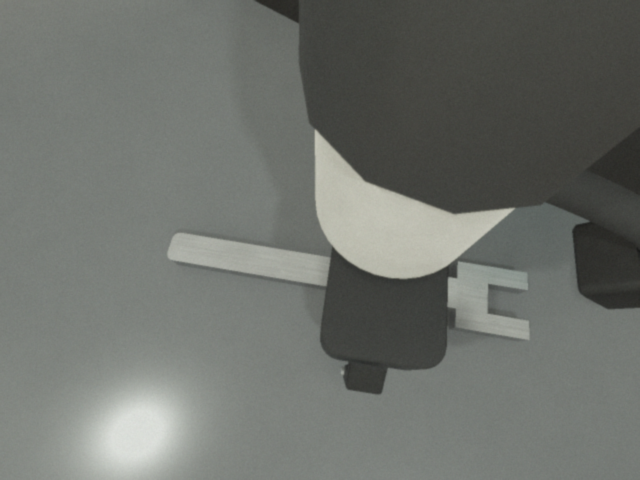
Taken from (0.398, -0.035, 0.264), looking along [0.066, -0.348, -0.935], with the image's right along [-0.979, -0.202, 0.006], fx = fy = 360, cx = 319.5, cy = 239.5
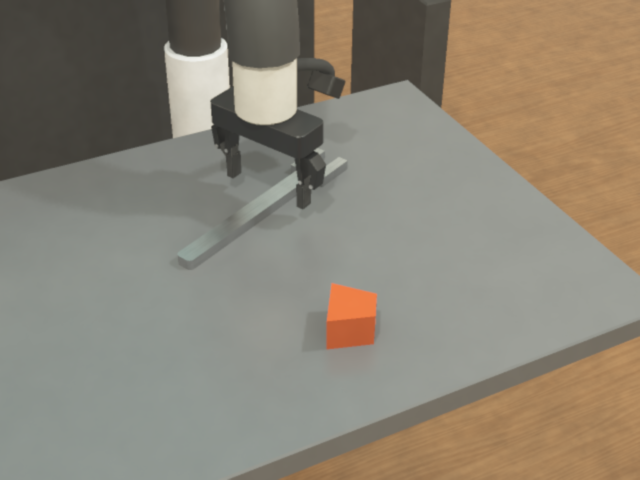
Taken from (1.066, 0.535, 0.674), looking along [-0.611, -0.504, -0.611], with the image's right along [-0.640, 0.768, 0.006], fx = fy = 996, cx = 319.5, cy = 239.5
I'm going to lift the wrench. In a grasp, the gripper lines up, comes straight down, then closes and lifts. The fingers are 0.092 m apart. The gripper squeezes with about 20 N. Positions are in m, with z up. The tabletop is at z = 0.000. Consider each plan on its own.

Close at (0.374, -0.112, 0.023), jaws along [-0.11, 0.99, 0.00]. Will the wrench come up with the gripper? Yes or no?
No

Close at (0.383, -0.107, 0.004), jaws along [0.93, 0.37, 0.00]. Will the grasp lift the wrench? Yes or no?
No

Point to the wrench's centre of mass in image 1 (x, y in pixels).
(360, 279)

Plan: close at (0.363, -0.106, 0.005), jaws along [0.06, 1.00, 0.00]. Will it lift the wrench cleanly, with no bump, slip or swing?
Yes

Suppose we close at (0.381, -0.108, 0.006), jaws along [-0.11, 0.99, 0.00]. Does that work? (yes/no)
yes

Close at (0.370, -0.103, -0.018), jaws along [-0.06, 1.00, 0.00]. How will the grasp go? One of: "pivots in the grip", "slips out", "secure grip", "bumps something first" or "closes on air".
bumps something first

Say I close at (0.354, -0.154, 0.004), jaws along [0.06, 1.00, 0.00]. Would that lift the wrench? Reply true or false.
false

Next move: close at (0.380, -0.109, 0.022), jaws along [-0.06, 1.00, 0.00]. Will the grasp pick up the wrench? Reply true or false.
false

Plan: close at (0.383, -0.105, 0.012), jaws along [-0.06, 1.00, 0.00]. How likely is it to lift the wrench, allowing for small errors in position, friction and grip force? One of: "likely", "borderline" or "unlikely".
borderline

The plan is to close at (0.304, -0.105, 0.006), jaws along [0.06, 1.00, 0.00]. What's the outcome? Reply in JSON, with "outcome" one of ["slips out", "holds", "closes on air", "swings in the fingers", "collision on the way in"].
{"outcome": "swings in the fingers"}

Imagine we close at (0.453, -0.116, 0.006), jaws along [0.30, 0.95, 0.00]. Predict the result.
It swings in the fingers, since they grip too far from its center of mass.

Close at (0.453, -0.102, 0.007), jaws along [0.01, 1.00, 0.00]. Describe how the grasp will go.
It swings in the fingers, since they grip too far from its center of mass.
